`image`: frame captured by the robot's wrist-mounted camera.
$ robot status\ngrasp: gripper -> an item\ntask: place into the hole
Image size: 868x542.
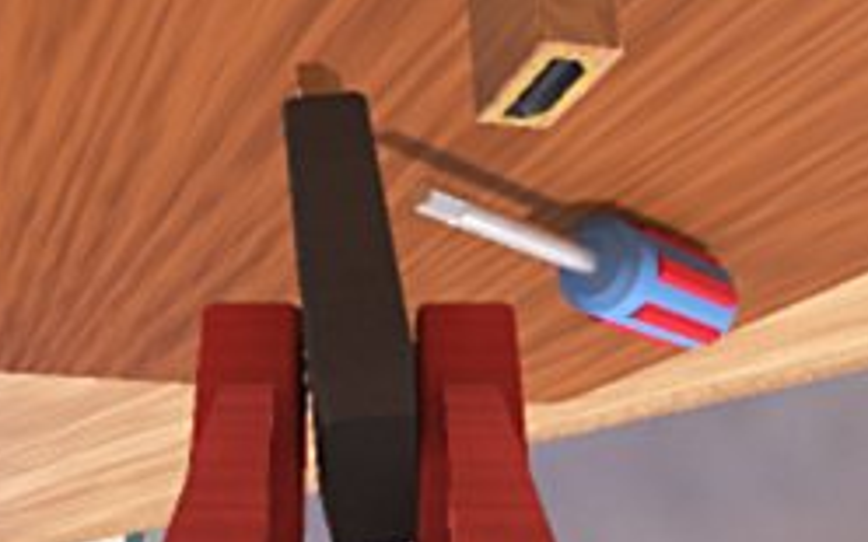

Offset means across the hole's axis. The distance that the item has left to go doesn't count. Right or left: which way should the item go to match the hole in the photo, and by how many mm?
Right, 24 mm

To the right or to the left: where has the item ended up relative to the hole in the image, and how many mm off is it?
To the left, 24 mm

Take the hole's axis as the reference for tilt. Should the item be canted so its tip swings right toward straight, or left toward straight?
Right

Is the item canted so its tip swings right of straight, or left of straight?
Left

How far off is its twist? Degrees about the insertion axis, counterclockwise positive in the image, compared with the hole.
+16.0

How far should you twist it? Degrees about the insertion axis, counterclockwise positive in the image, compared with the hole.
-16.0

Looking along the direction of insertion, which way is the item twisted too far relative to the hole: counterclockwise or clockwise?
counterclockwise

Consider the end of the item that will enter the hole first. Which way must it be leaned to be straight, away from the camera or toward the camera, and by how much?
Toward the camera, 27.2°

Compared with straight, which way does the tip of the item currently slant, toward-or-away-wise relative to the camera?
Away from the camera

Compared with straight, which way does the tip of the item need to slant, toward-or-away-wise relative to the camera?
Toward the camera

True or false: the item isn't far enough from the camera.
True
